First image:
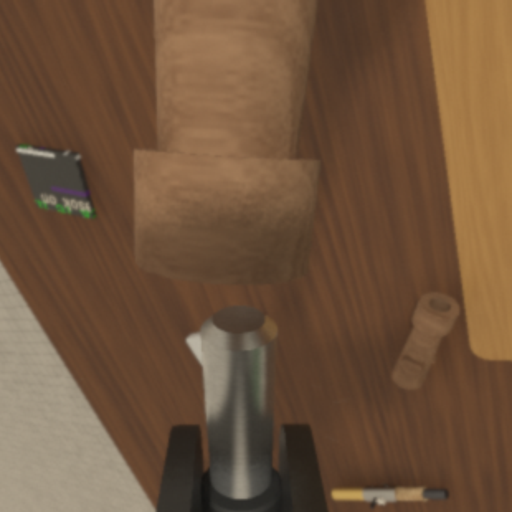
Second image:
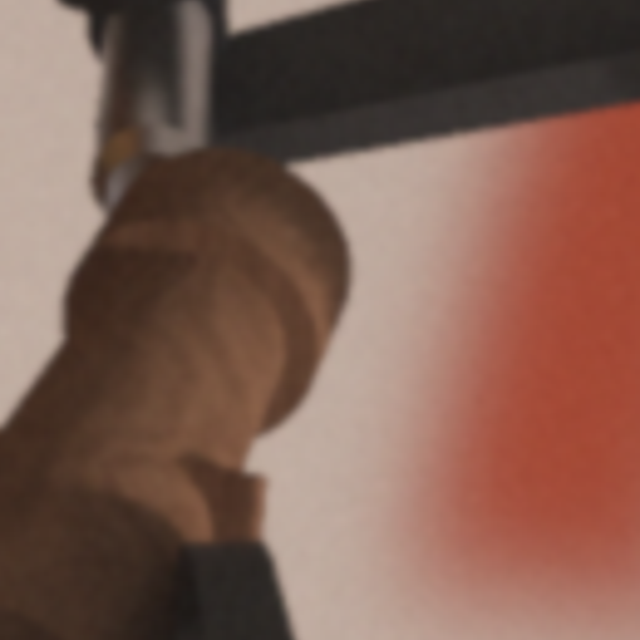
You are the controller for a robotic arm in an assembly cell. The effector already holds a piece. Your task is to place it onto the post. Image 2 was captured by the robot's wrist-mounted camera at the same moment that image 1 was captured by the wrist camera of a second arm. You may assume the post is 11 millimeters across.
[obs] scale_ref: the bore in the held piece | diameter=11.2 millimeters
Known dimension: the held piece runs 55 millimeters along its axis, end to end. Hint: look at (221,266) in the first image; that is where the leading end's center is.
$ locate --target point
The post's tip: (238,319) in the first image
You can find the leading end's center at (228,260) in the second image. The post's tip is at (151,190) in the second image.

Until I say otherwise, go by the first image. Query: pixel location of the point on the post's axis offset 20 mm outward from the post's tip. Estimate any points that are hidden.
(236,171)
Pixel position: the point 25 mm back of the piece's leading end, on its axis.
(235,15)
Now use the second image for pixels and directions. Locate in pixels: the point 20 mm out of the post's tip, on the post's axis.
(145,316)
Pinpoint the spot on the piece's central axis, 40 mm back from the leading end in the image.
(66,561)
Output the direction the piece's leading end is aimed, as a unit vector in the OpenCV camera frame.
[0.37, -0.60, 0.71]
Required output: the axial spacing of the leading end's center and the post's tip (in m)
0.011 m
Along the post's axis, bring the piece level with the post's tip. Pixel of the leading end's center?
(226,193)
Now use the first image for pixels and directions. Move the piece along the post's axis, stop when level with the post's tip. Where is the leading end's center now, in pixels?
(224,344)
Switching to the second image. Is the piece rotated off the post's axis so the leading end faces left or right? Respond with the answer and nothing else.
Right
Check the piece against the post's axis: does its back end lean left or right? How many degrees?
Left, 16°
